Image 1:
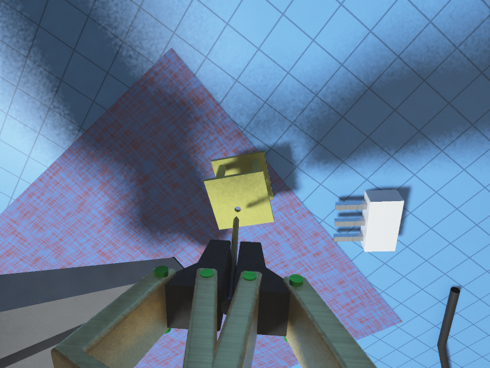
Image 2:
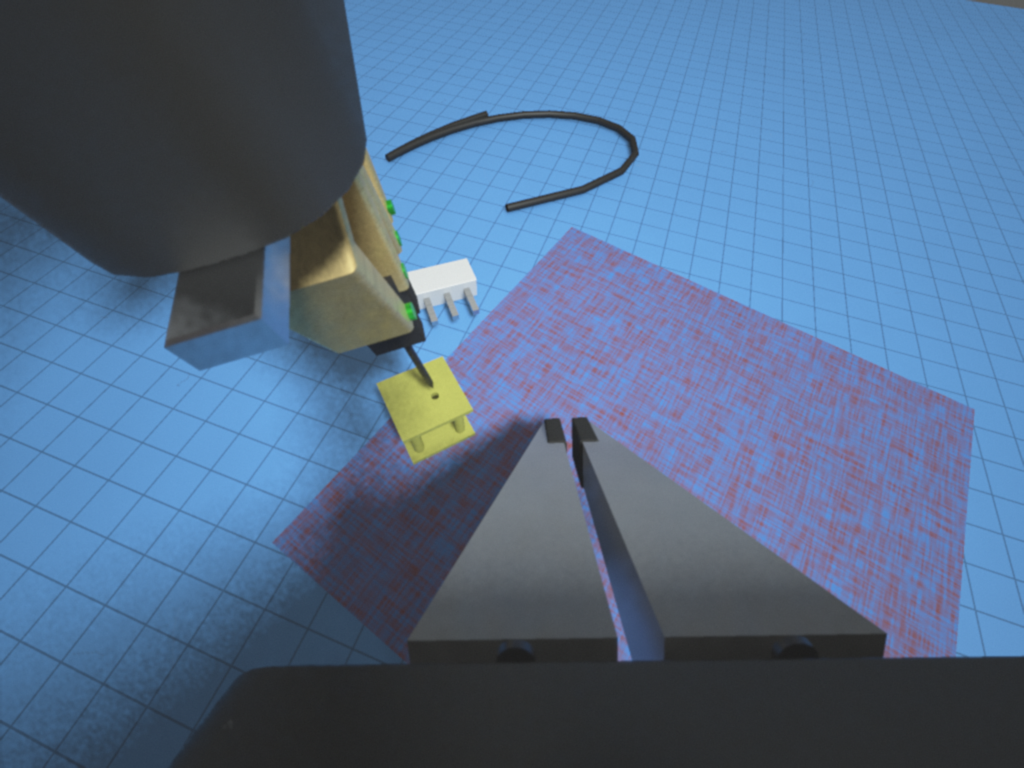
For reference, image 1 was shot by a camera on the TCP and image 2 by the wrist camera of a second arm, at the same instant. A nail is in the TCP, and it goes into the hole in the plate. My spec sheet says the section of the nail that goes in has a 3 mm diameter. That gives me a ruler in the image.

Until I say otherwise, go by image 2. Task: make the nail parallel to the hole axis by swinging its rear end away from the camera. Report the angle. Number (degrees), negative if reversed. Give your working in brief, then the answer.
Tip at (433, 388)
20 mm back along its center line: (416, 361)
If it were straight, that would be at (426, 361)
The difference has a component of 2.6 px away from the camera
At about 2.12 px/mm, that's 2.6 / 2.12 = 1.2 mm
Its rear end leans asin(1.2 / 20) = 3° that way, so its tip points towards the camera
Answer: -3
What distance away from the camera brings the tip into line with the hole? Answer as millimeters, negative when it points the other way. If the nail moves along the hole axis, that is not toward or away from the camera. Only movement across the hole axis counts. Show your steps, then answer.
Image 2: tip at (433, 388), hole at (435, 395)
Image 1: tip at (236, 216), hole at (237, 209)
Let g be the gap along the axis, d the offset away from image 2's camera, and s the offset to the right in image 2
s ≈ 0.0 mm
In image 2 it looks 3.5 mm out along the axis: 0.51 g + 0.86 d = 3.5
In image 1 it looks 3.9 mm out along the axis: 0.56 g - 0.13 d + 0.82 s = 3.9
Solving: g = 7.0 mm, d = -0.1 mm
Answer: 0.1
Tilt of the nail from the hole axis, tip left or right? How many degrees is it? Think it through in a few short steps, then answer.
Tip at (433, 388)
20 mm back along its center line: (416, 361)
If it were straight, that would be at (426, 361)
The difference has a component of 9.3 px left
At about 2.65 px/mm, that's 9.3 / 2.65 = 3.5 mm
Its rear end leans asin(3.5 / 20) = 10° that way, so its tip points right
Answer: Right, 10°
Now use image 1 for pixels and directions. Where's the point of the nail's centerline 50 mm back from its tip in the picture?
(232, 270)
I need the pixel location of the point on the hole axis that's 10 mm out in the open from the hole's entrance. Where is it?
(236, 219)
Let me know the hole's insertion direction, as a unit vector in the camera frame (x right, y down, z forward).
[0.06, -0.49, 0.87]
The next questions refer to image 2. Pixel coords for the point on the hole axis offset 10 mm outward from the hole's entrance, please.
(432, 384)
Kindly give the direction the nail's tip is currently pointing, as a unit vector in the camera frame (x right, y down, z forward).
[0.15, 0.52, 0.84]
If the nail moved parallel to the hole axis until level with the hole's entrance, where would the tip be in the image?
(435, 396)
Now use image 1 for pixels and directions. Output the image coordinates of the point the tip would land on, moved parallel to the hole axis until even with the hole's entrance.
(237, 209)
